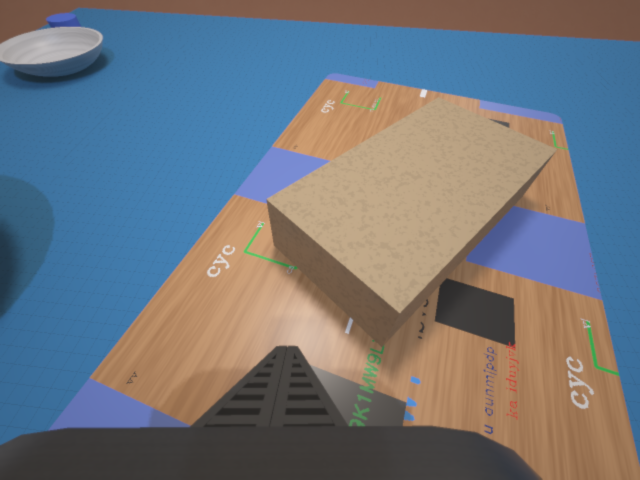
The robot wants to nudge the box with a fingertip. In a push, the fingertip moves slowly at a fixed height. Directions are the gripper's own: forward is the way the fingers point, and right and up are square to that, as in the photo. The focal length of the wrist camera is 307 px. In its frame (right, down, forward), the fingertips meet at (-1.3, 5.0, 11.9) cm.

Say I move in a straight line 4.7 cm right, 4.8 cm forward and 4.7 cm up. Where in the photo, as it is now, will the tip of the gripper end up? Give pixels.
(384, 234)

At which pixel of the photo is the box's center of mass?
(415, 197)

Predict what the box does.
It slides along with almost no turn.

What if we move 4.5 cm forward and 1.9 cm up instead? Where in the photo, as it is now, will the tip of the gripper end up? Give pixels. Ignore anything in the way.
(294, 287)

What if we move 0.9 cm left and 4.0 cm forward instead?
(275, 325)

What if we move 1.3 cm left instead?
(253, 367)

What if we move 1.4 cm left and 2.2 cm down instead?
(252, 420)

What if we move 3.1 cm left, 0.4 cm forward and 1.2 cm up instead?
(209, 332)

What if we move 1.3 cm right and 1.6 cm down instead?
(320, 404)

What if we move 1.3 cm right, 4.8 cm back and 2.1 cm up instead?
(327, 393)
